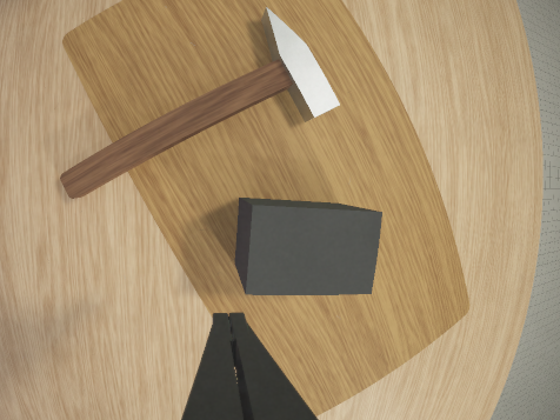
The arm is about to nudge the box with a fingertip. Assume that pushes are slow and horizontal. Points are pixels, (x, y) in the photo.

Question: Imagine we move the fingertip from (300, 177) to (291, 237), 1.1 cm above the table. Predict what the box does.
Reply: It slides along with almost no turn.
